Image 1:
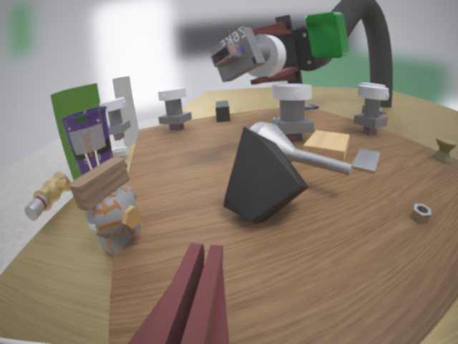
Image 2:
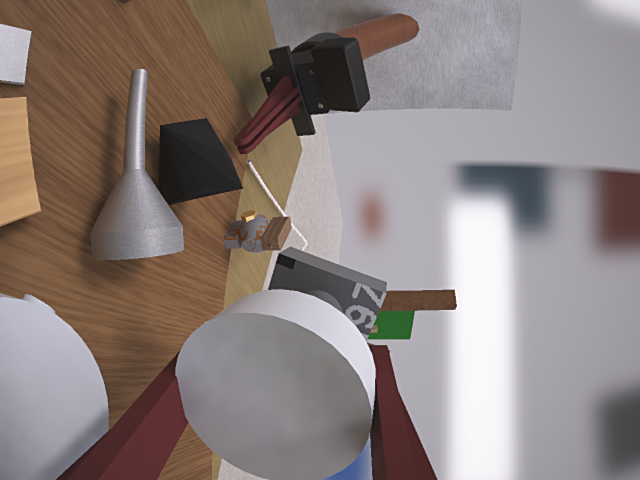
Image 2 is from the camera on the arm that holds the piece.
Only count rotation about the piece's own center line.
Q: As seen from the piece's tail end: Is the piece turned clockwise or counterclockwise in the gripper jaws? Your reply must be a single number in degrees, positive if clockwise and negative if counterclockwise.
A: 17
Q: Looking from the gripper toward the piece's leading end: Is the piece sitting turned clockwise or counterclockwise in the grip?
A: clockwise
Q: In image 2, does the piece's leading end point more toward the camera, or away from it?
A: away
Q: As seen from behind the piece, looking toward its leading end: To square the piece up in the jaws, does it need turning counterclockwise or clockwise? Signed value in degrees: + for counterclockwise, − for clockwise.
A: 17
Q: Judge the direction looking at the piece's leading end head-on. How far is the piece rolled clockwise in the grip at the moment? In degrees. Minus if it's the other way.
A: -17
